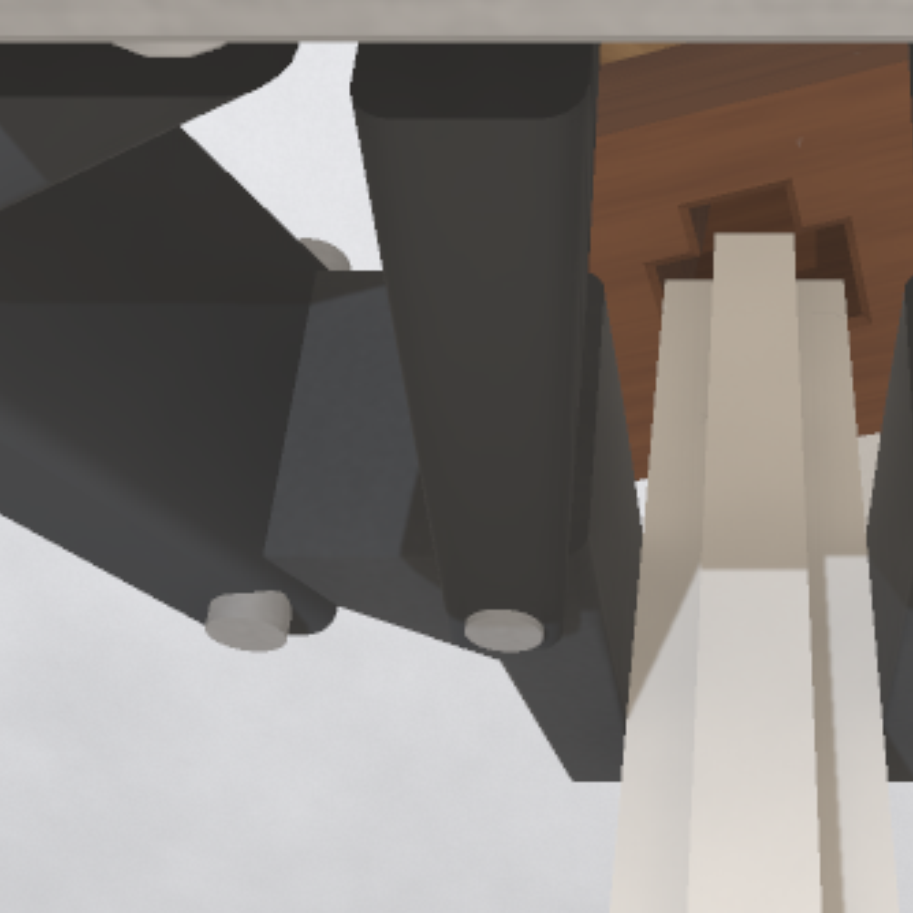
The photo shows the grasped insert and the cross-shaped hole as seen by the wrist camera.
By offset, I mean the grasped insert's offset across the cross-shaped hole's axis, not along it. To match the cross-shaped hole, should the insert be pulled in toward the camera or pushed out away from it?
Pushed out
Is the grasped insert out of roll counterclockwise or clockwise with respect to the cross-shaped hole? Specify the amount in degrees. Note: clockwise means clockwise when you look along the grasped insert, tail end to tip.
14 degrees clockwise
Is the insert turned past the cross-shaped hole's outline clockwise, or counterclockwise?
clockwise
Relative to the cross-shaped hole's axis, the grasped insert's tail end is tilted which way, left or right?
Right
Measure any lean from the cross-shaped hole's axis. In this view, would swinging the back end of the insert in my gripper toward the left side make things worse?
No
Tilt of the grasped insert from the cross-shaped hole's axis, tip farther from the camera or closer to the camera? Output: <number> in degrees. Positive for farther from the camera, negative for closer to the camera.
-9
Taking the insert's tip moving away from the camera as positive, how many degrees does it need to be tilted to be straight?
9°
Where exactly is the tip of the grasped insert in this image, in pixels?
(754, 307)
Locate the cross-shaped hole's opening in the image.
(759, 294)
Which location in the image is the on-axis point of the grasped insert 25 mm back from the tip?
(754, 447)
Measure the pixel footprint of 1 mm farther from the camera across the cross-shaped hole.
8.4
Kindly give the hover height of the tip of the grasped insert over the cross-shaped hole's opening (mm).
5.7
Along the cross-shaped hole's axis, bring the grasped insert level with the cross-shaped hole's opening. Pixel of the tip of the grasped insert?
(756, 287)
